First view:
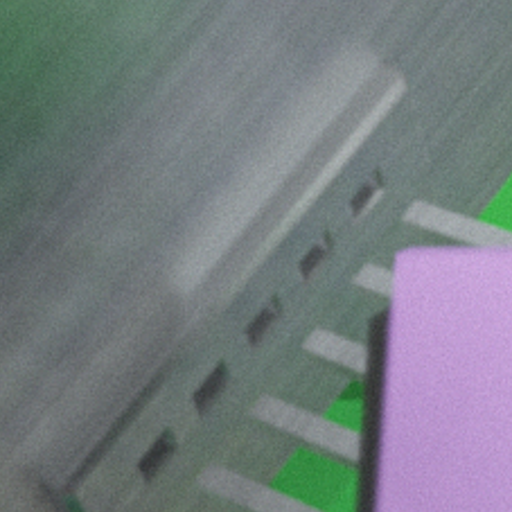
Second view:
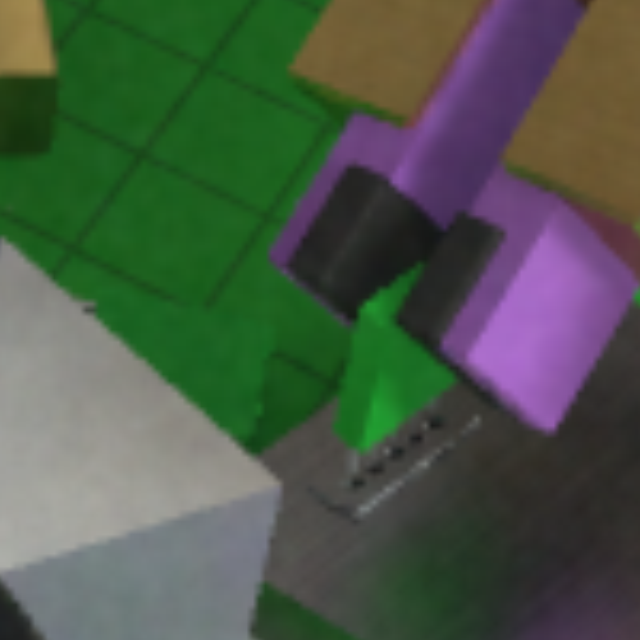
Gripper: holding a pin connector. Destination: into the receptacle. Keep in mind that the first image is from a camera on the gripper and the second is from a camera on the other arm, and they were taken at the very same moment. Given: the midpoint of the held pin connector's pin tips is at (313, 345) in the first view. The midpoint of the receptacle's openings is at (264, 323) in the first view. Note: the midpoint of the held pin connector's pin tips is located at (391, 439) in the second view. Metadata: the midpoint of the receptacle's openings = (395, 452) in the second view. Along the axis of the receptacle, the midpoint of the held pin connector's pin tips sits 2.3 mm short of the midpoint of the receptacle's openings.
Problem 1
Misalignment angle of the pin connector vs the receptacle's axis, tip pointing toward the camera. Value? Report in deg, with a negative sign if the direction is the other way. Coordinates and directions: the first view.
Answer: -20
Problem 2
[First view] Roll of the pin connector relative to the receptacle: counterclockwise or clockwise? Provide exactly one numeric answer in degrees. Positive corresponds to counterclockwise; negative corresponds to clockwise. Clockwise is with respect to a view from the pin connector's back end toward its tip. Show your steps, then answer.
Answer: Across its tip, its midline runs from (200, 490) to (420, 208)
Matched to the receptacle, that would run from (201, 491) to (419, 206)
So it's rolled about 1° clockwise
Answer: -1
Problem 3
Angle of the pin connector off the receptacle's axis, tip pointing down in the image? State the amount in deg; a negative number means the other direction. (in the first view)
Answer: 7
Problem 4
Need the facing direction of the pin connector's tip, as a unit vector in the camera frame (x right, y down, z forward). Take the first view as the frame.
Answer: [-0.75, -0.22, 0.62]
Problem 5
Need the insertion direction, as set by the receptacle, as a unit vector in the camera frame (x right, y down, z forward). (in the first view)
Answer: [-0.82, -0.46, 0.34]
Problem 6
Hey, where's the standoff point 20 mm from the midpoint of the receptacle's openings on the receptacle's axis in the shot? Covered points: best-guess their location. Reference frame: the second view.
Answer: (377, 320)
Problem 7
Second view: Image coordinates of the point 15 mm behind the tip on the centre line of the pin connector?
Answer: (410, 365)
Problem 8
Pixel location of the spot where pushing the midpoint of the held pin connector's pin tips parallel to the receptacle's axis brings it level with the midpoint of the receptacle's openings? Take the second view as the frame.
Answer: (393, 454)
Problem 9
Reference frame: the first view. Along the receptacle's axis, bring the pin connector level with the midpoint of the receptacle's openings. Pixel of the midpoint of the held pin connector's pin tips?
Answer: (269, 317)
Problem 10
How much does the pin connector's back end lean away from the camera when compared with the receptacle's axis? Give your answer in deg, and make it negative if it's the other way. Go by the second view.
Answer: -17
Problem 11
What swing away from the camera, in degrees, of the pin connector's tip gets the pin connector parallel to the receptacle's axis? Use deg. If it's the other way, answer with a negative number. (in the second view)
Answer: -17
